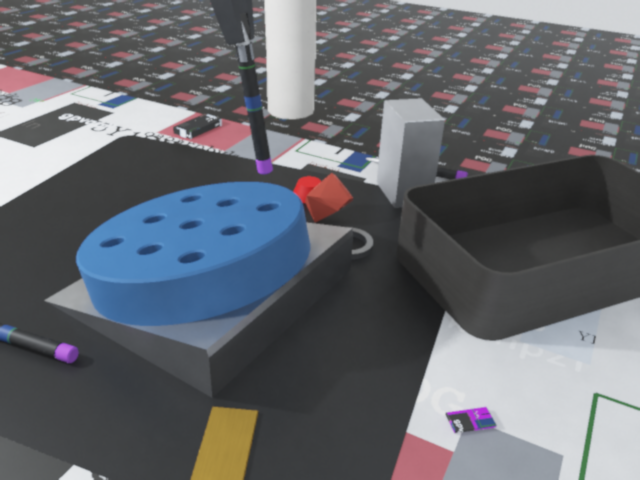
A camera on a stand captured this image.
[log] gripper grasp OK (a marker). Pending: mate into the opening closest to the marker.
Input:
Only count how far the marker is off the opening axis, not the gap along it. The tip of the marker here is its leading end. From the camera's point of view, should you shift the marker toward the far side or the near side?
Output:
The far side
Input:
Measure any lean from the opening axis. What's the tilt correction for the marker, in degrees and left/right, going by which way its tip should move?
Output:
2° right
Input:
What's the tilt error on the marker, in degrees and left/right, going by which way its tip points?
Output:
2° left
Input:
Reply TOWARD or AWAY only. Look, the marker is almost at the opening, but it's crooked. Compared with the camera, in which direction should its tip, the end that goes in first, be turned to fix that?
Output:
TOWARD
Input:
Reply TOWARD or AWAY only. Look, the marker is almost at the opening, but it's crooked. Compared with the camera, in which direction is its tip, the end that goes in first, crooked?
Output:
AWAY
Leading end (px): (265, 171)
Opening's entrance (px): (268, 206)
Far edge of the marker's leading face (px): (265, 168)
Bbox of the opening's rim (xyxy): [257, 201, 279, 210]
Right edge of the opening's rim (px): (279, 204)
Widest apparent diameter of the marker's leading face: 12 px
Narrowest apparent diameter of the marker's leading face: 5 px
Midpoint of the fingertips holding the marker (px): (241, 42)
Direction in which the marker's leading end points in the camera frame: [0.11, 0.83, 0.55]
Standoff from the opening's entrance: 31 mm
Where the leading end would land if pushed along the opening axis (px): (273, 208)
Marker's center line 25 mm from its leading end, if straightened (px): (258, 139)
